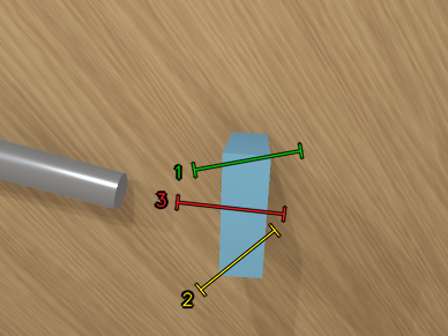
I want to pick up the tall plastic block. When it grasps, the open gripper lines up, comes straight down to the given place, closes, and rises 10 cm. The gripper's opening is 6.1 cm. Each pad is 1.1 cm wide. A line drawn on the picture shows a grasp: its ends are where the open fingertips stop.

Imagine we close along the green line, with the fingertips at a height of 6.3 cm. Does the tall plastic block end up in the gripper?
Yes.
